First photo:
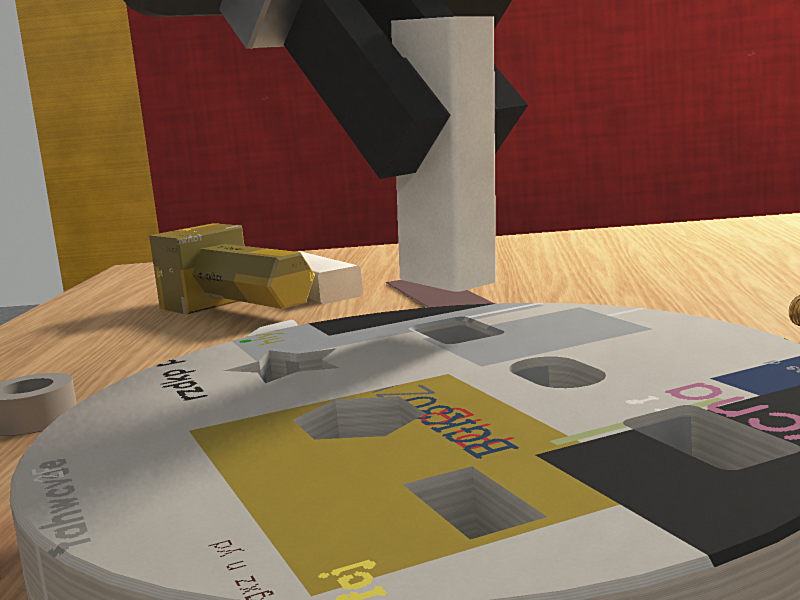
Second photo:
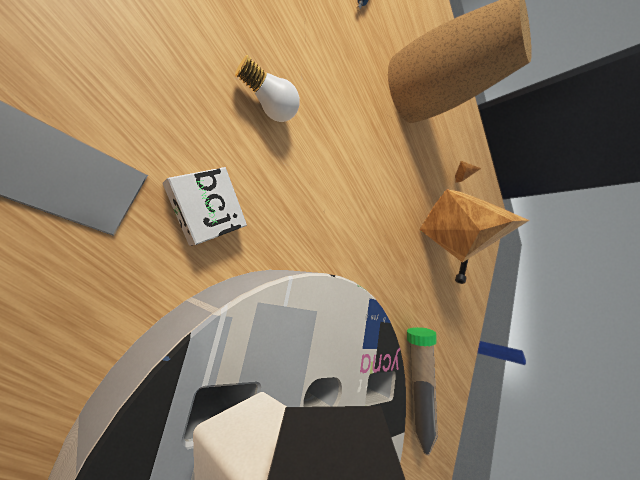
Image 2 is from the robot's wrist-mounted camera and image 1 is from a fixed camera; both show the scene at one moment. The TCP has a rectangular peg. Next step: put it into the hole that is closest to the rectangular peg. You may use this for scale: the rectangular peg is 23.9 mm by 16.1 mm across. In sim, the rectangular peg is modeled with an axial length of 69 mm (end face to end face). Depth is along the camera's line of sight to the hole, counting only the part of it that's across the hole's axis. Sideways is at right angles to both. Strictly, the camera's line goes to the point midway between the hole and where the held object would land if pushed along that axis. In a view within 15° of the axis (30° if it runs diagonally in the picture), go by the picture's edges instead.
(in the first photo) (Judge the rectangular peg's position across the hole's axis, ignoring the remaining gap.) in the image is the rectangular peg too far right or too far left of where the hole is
too far left
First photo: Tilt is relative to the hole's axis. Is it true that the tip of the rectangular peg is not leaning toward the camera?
Yes
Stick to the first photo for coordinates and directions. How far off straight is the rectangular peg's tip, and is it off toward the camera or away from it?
2°, away from the camera
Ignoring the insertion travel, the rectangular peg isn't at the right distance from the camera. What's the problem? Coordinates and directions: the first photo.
It's too far from the camera.
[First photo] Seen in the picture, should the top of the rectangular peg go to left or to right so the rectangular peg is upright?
left
